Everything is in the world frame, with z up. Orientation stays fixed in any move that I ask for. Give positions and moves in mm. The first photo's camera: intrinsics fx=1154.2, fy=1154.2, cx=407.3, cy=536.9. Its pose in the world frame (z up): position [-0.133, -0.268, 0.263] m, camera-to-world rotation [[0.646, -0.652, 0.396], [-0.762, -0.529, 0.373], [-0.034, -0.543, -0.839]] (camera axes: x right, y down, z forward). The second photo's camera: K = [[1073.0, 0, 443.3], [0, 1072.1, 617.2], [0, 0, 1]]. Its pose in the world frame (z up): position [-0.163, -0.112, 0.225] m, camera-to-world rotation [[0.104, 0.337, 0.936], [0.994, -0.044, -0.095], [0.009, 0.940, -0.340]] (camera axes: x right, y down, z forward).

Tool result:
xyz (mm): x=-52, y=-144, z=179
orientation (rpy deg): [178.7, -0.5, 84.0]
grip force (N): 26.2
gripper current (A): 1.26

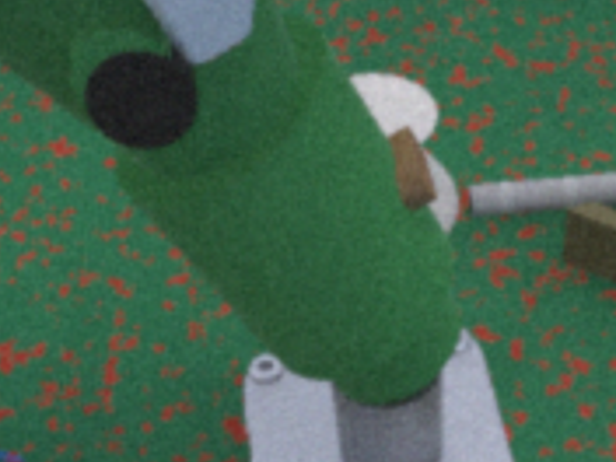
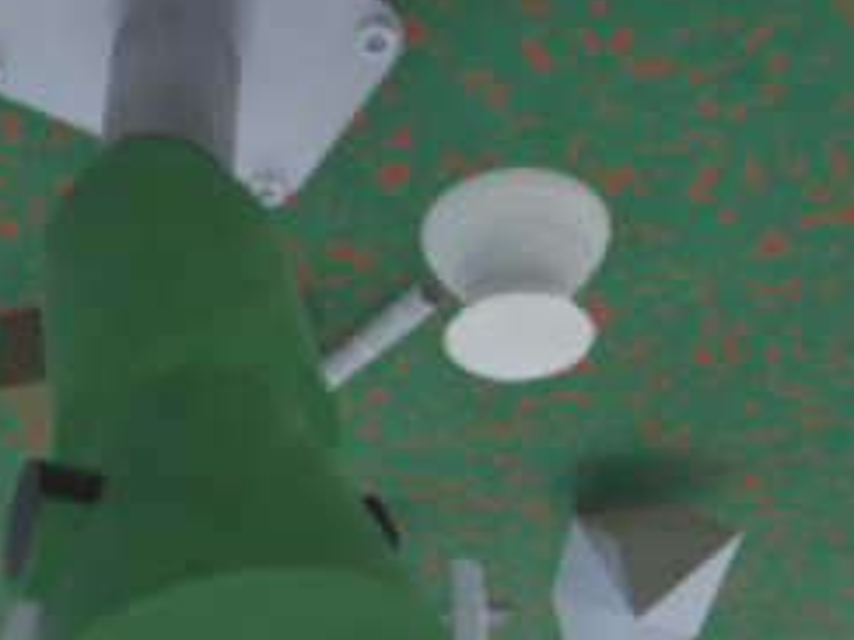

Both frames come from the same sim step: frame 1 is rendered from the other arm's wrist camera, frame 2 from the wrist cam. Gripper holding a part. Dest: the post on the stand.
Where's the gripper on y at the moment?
-144 mm
